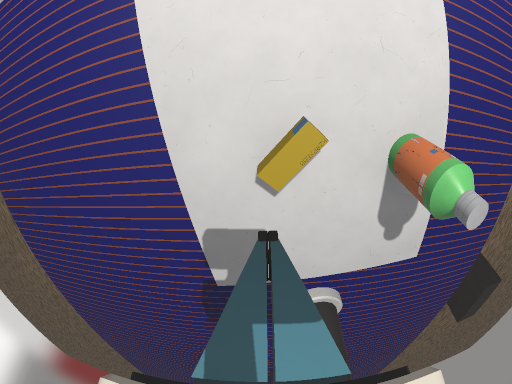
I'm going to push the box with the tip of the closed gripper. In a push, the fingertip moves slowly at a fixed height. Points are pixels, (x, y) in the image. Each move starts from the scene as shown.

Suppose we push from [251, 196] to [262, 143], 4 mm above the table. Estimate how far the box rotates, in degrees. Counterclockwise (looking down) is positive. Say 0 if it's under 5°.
-39

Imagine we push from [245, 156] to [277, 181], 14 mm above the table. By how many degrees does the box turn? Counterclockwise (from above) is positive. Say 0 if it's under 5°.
37

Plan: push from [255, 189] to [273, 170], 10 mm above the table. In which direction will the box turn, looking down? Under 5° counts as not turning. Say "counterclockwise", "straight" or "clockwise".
straight

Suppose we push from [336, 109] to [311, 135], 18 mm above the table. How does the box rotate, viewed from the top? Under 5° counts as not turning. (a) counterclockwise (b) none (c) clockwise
b

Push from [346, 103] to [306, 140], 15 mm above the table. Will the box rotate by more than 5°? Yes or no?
No

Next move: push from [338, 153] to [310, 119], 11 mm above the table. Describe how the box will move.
It slides, and turns counterclockwise by about 35° (seen from above).
